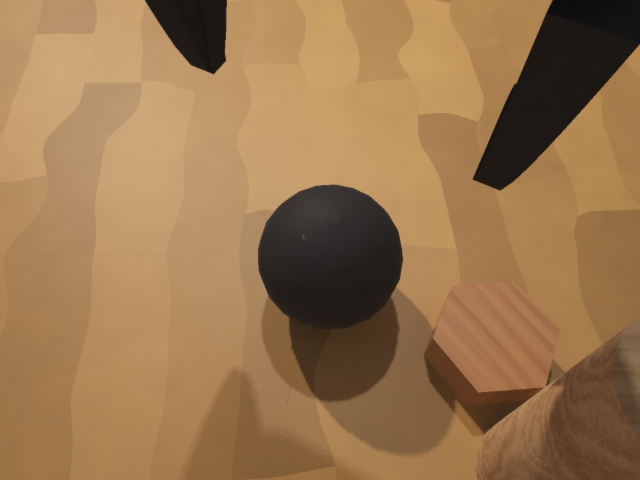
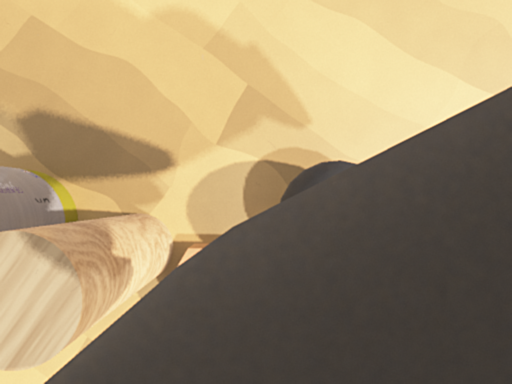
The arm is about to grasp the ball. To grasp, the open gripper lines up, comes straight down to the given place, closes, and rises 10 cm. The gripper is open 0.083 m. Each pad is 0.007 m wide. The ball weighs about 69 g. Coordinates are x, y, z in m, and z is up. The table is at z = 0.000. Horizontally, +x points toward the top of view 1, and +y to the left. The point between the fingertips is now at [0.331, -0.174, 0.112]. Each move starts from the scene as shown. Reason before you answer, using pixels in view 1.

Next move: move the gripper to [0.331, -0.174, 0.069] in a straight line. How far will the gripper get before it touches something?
Path of the gripper's tip: [340, 116] to [334, 202]
Height above the table: 0.112 m to 0.069 m
Nothing is in the way.
Answer: All the way

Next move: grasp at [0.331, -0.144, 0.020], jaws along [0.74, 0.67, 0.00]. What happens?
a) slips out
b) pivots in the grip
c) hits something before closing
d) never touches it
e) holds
Open fingertips: [203, 209] and [324, 335]
Their height above the table: 0.020 m
Way in: a finger hits the ball at [332, 310].
Answer: c

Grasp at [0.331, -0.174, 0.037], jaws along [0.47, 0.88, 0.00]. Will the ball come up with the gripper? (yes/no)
Open fingertips: [244, 207] and [424, 291]
Their height above the table: 0.037 m
Way in: clear.
The fingers overlap it by 0.023 m from their tips.
Width at the pads: 0.057 m
Once gripped, the pads press on it about 10° from head-on.
Weight: about 69 g
Center of mass: [330, 257], 0.001 m horizontally from the middle of where it's gripped
The pads can hold that.
Answer: yes
